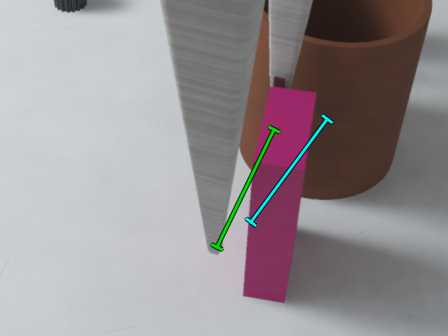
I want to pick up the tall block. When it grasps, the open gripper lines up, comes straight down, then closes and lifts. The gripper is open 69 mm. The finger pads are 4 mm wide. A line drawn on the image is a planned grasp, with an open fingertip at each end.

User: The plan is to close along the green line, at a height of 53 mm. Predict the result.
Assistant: It slips out as the fingers close.
